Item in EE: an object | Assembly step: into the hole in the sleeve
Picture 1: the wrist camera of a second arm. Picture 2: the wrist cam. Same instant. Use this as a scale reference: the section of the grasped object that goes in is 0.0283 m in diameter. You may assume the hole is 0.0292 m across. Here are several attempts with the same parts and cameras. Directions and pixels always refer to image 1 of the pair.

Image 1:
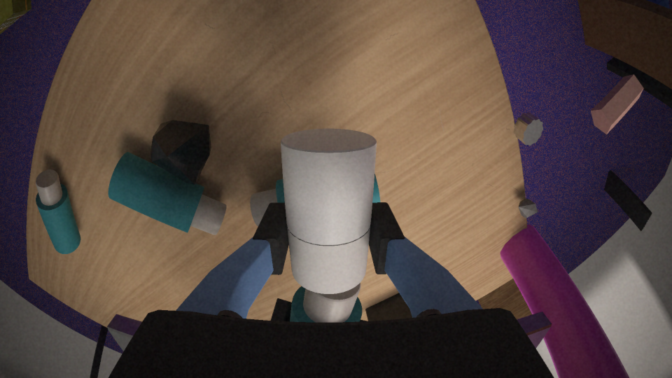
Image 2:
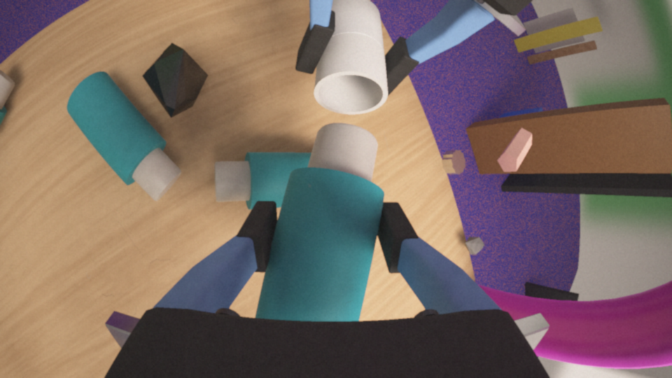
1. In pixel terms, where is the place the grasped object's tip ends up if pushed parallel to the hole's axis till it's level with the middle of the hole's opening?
[335, 253]

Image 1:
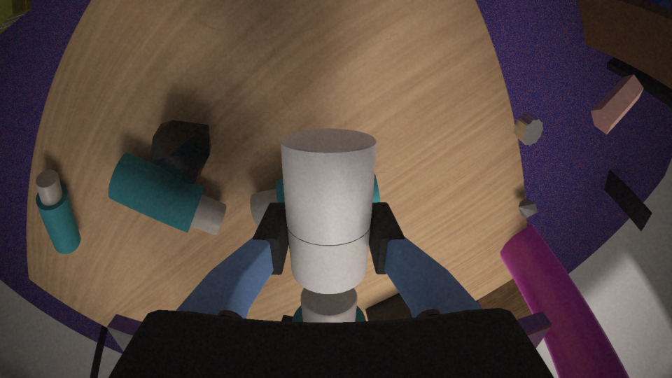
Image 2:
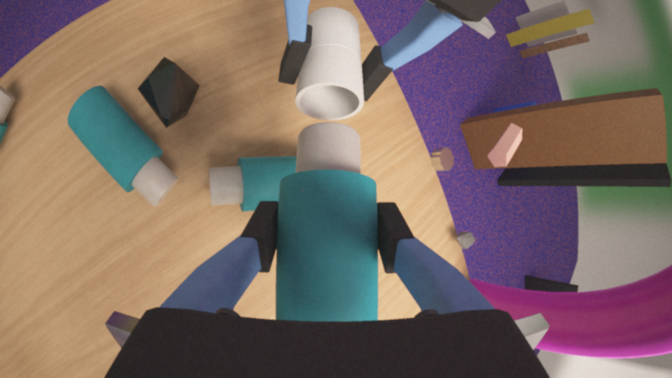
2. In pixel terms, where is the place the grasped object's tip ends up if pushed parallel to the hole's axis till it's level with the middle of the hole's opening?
[328, 267]

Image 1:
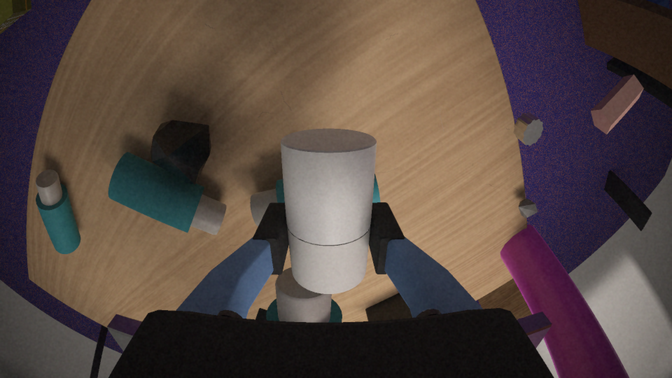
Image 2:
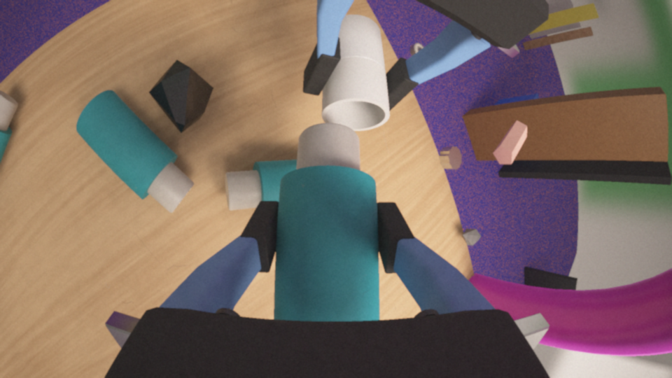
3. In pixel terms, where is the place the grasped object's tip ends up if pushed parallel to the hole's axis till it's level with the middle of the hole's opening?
[302, 261]
